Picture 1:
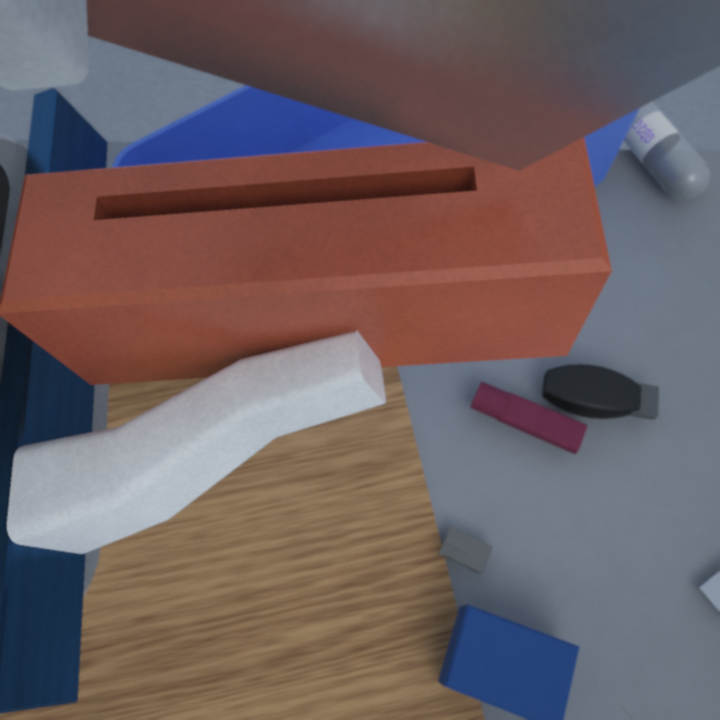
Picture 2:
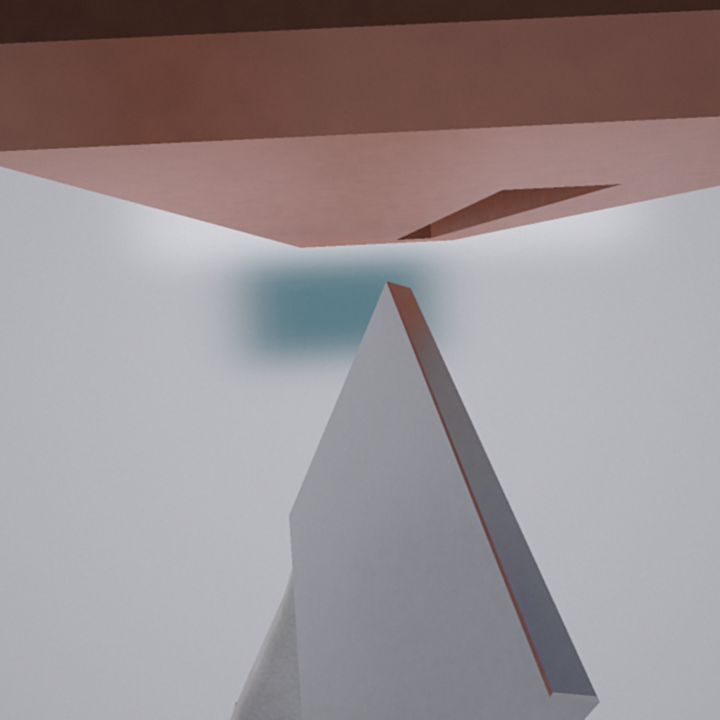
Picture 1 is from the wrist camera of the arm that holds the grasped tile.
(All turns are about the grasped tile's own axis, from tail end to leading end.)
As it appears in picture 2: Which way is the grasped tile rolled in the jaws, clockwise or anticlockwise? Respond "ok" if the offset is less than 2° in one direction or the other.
Anticlockwise
